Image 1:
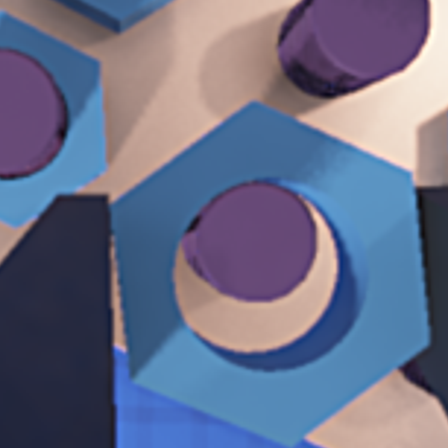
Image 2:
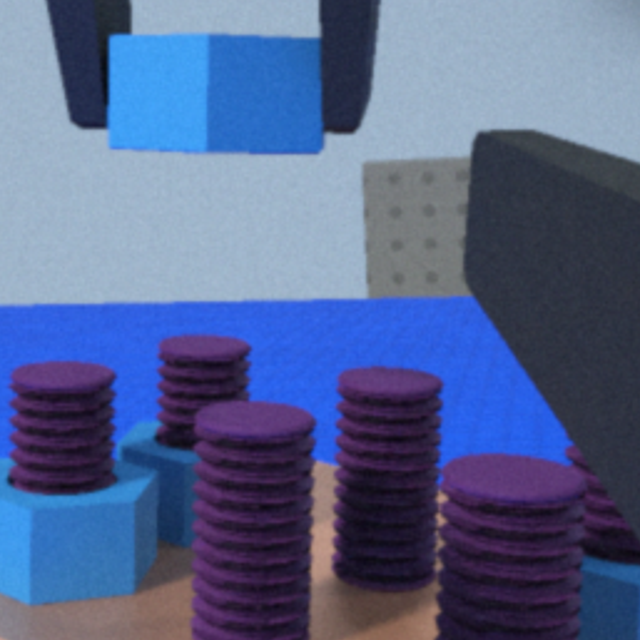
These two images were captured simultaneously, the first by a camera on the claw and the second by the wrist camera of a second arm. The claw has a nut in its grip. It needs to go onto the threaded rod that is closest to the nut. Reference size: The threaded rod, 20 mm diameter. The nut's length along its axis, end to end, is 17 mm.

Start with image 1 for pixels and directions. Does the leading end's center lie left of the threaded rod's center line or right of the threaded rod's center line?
Left
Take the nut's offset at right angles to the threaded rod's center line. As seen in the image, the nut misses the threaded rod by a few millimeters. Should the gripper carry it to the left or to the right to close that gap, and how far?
To the right, 6 mm
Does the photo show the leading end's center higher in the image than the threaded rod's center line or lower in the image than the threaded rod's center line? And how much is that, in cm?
0.1 cm lower
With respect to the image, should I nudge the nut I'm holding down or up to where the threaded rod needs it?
up
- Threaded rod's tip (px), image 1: x=257, y=242
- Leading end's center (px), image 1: x=251, y=266
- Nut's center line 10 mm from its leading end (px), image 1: x=263, y=271
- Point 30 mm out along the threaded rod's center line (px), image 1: x=288, y=250
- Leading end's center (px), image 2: x=220, y=149
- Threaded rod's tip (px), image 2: x=255, y=414
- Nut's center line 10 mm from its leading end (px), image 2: x=221, y=85
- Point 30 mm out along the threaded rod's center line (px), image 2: x=260, y=227
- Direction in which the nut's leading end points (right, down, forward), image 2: [-0.02, 1.00, 0.09]
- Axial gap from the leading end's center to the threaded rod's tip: 4.2 cm
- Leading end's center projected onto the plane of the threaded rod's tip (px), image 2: x=214, y=413
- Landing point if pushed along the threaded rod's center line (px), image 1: x=217, y=251
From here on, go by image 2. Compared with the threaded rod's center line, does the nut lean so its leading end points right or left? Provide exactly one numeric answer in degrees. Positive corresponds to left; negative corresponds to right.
0
